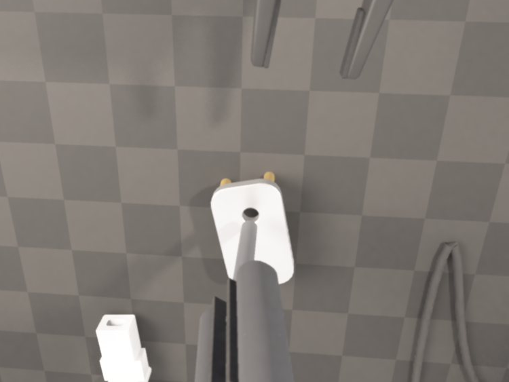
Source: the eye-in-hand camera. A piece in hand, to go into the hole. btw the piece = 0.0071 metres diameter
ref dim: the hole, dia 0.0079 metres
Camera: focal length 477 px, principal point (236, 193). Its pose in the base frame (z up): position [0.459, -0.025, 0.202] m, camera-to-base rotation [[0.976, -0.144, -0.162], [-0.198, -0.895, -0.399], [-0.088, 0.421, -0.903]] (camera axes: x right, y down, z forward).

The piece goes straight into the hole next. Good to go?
Yes. It's lined up and straight, so slide it straight in.
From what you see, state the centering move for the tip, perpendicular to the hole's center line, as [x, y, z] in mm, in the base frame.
[-0.2, -0.1, 0.0]
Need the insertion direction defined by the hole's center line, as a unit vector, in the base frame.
[0.00, 0.00, -1.00]
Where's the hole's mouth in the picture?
(250, 215)
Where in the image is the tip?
(249, 227)
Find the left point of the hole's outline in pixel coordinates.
(242, 214)
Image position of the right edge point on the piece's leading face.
(257, 228)
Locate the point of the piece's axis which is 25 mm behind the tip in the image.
(245, 259)
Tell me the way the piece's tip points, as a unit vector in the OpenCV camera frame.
[0.09, -0.42, 0.90]
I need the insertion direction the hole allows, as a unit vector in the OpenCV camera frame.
[0.09, -0.42, 0.90]
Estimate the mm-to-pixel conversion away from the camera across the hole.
1.9
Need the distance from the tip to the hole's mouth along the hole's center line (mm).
11 mm
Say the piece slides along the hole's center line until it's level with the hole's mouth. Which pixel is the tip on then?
(251, 215)
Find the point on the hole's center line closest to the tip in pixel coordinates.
(249, 227)
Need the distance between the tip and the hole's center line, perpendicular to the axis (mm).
0 mm
